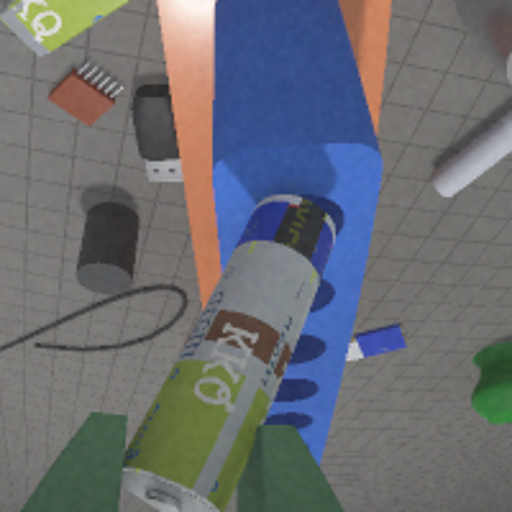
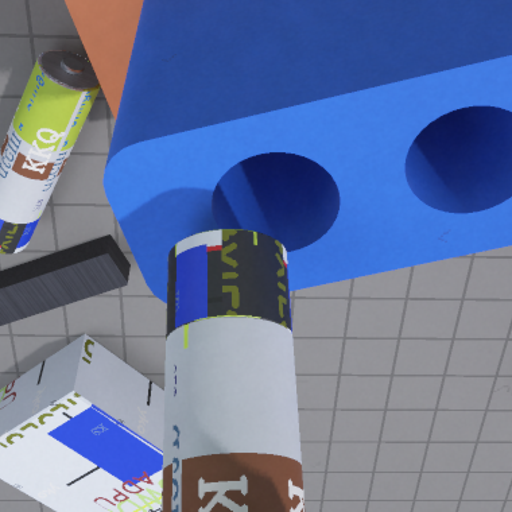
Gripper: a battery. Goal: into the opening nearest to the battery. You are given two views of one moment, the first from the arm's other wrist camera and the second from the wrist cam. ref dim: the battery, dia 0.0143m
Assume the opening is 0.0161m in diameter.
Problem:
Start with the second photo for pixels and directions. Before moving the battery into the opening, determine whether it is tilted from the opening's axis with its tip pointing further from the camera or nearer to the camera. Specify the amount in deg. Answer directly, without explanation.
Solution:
nearer, 22°
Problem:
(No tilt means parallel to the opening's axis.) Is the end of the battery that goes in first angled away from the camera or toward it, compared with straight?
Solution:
toward
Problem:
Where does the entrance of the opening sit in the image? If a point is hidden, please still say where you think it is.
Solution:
(275,204)
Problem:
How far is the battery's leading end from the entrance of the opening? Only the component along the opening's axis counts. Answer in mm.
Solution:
5.4 mm
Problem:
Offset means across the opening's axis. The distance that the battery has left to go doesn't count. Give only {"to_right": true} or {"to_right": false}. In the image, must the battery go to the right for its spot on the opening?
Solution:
{"to_right": true}
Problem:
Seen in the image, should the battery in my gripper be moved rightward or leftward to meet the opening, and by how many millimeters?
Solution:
Rightward, 6.1 mm
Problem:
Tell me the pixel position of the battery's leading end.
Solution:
(227,254)
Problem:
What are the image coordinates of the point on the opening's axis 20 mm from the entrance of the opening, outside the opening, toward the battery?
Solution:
(284,326)
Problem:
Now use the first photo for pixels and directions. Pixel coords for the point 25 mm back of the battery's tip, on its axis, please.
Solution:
(241,345)
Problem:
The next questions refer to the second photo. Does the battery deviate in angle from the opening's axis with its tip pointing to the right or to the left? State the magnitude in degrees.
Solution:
left, 1°
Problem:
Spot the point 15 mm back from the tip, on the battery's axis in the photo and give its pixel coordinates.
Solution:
(230,379)
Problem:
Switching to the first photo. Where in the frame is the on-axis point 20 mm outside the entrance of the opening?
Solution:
(309,320)
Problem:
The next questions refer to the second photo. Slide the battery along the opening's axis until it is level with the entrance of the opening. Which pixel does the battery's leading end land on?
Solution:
(227,225)
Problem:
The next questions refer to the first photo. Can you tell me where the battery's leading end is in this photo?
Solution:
(294,224)
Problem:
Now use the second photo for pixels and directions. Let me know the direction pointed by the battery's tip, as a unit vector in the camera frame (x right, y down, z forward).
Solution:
[-0.04, -0.80, 0.59]
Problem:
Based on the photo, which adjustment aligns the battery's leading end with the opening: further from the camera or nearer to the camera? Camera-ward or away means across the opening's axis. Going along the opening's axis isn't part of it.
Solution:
nearer
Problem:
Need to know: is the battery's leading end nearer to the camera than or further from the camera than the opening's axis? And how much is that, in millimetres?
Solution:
further, 3.1 mm
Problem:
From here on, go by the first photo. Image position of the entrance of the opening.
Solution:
(300,224)
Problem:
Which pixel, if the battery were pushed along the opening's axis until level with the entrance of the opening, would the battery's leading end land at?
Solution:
(292,200)
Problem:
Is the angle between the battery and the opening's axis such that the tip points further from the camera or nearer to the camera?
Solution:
further
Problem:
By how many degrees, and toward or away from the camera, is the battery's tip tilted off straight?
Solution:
7 degrees, away from the camera.
